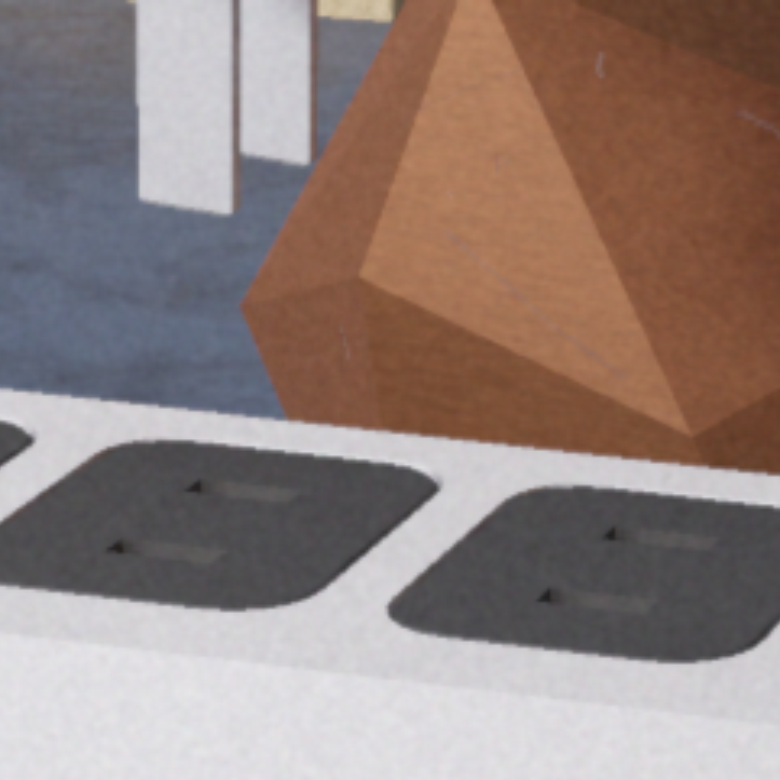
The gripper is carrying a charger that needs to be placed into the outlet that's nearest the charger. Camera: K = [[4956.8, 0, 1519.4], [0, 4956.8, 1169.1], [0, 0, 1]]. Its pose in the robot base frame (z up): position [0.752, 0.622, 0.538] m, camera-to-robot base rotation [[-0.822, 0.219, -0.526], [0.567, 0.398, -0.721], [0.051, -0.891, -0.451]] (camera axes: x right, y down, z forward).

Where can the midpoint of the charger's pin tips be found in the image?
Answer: [229, 183]

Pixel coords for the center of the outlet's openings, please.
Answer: [205, 520]

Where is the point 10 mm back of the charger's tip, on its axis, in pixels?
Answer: [229, 34]

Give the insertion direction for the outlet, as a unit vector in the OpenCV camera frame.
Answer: [-0.05, 0.89, 0.45]

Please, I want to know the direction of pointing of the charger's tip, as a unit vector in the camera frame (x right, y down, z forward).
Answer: [-0.12, 0.88, 0.46]

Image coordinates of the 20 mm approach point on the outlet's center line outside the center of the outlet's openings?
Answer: [184, 233]

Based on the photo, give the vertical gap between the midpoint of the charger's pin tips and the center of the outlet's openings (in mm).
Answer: 22.9

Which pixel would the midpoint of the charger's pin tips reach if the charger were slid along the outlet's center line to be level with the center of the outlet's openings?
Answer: [252, 511]

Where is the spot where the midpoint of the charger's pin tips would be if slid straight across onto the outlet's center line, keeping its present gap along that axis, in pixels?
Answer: [181, 189]

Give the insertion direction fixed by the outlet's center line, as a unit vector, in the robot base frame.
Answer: [0.00, 0.00, -1.00]

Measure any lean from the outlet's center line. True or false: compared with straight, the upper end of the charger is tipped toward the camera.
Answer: True

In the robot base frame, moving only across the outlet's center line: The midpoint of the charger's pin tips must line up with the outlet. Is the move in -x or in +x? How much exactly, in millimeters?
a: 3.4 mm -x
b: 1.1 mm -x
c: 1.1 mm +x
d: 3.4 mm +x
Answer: d

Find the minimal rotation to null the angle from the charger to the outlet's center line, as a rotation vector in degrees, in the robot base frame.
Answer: [3, 3, 0]

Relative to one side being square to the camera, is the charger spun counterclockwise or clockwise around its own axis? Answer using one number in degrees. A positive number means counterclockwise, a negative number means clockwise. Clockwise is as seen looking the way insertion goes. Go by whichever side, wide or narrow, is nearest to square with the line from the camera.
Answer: -23.4

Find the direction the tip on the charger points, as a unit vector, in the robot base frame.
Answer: [0.05, -0.05, -1.00]

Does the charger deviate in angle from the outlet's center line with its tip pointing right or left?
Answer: Left

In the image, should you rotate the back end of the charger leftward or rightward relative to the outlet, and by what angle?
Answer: Leftward, 3.6°

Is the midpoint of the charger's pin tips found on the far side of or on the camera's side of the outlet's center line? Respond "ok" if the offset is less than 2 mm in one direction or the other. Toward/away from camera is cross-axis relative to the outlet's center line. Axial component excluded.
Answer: ok

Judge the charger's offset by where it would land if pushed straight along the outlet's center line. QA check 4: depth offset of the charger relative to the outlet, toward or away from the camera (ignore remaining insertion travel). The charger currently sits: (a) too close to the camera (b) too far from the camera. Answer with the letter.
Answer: b
